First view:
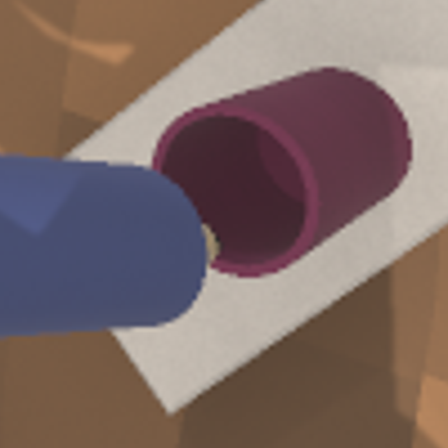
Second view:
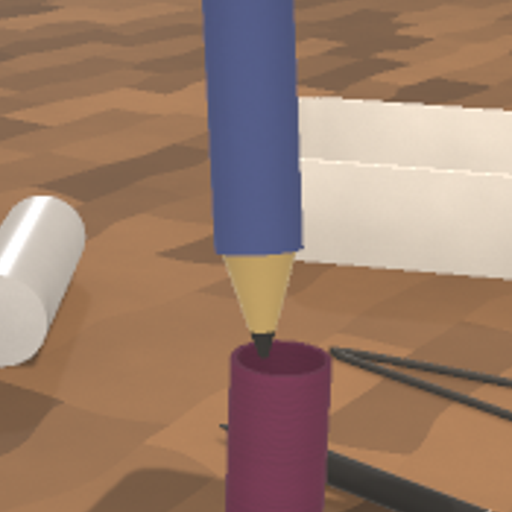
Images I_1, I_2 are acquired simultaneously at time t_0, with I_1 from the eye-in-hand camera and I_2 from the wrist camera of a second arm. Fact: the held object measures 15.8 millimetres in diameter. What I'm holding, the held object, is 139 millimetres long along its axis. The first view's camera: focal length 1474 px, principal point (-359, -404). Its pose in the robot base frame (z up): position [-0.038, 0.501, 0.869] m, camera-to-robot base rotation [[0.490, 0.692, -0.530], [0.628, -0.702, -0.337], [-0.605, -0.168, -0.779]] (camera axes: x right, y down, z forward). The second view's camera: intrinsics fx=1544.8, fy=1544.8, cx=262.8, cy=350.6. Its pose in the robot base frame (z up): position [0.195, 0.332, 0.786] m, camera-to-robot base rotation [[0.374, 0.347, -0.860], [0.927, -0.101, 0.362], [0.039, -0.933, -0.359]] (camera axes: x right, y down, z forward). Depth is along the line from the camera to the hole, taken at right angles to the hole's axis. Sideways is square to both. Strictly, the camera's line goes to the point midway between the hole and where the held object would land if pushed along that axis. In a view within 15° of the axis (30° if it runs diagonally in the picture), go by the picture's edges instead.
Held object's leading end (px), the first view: (215, 244)
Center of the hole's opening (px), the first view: (232, 189)
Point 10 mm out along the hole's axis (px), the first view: (205, 202)
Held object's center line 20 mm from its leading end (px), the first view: (132, 244)
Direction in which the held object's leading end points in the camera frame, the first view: [0.69, 0.29, 0.66]
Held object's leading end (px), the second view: (263, 357)
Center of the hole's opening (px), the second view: (281, 358)
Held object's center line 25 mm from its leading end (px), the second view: (257, 218)
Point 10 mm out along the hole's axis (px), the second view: (283, 306)
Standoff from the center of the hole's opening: 2 mm
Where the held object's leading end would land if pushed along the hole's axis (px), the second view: (263, 368)
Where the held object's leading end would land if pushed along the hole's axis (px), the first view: (220, 241)
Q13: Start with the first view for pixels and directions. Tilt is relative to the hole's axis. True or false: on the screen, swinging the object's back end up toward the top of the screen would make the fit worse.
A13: True
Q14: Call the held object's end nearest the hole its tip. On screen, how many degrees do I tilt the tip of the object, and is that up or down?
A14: 11°, up
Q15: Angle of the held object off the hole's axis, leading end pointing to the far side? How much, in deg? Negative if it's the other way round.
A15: -2
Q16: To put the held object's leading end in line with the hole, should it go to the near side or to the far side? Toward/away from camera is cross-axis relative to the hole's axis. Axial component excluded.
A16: Near side
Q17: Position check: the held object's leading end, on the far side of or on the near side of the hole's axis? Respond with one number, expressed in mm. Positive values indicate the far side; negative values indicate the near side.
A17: 5
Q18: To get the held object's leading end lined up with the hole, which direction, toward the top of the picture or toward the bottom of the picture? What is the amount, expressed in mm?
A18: 4 mm up
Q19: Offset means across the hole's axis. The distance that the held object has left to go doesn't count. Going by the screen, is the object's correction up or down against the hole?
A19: The correction is up on the screen.
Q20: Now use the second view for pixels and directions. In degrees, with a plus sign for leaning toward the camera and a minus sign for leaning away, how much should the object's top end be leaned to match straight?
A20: +10°
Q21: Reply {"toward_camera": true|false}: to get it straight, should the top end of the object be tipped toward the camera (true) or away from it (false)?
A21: {"toward_camera": true}
